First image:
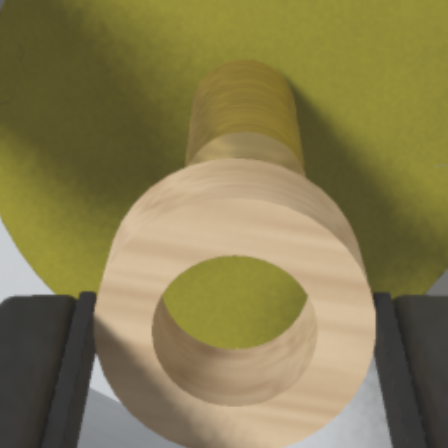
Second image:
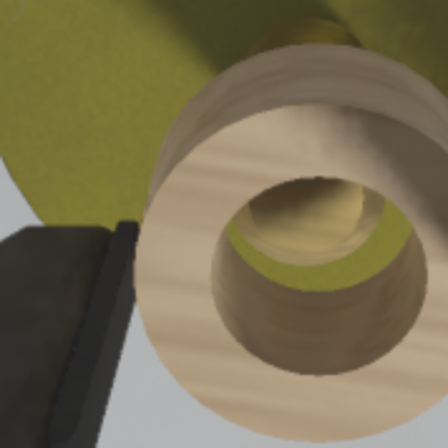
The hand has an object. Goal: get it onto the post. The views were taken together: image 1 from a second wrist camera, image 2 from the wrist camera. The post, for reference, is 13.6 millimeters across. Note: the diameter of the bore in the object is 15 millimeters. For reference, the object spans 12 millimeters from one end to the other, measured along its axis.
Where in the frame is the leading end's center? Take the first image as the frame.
(235, 281)
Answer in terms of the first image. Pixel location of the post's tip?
(245, 199)
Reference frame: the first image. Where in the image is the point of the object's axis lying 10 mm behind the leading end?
(234, 322)
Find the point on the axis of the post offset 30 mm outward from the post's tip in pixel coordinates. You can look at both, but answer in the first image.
(247, 328)
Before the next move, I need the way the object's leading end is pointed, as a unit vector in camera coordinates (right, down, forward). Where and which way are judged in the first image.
[0.00, -0.42, 0.91]
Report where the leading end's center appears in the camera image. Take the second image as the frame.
(318, 201)
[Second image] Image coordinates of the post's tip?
(305, 198)
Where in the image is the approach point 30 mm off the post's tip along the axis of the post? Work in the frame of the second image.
(303, 367)
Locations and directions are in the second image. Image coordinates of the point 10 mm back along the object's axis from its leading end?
(319, 261)
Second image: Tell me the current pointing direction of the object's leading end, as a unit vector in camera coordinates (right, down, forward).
[0.00, -0.23, 0.97]
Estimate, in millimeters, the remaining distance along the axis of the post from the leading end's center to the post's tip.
11.6 mm
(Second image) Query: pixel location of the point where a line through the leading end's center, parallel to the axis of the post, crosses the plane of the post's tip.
(318, 149)
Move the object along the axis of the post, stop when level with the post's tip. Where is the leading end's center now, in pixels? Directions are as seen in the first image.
(235, 236)
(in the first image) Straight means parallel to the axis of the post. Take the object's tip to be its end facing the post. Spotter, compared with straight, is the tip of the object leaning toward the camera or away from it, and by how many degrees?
Away from the camera, 3.1°
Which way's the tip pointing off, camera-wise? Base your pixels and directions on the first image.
Away from the camera.
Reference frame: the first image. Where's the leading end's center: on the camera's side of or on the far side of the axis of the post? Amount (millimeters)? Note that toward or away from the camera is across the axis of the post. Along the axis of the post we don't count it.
far side, 4.3 mm
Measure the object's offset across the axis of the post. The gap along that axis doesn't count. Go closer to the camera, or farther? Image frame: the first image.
Closer.
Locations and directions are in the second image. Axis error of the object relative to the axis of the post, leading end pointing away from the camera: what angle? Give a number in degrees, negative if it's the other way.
-3.1
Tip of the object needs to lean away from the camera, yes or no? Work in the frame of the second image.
Yes
